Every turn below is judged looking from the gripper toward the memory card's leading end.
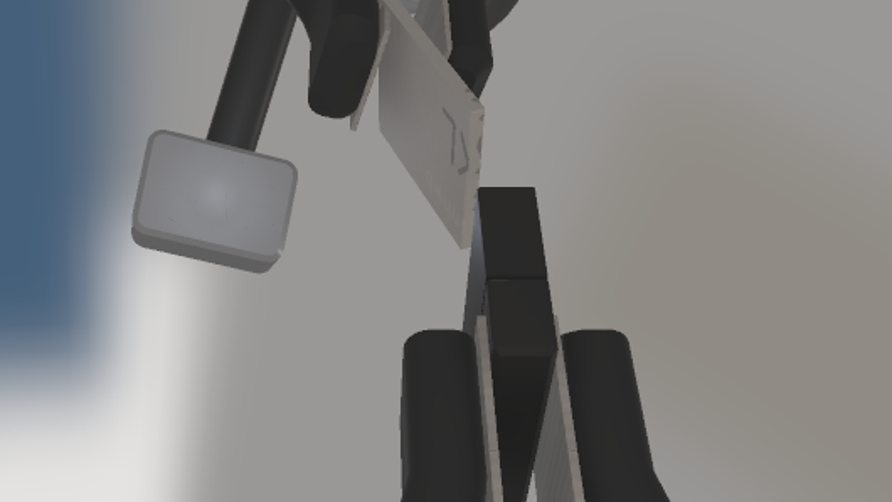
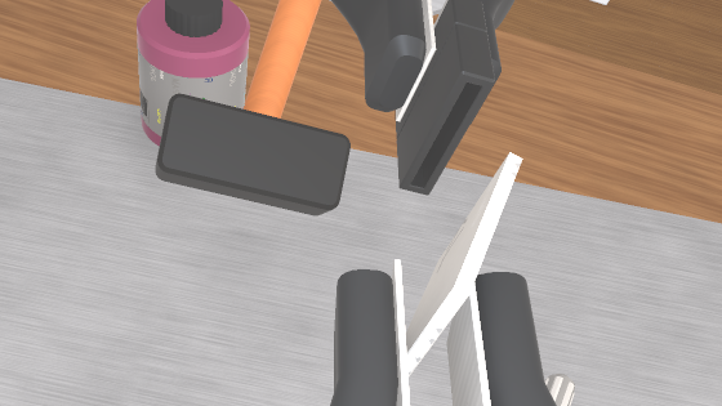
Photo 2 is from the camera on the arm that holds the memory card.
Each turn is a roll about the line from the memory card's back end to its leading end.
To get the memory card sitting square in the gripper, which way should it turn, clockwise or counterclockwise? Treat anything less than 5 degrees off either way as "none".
counterclockwise
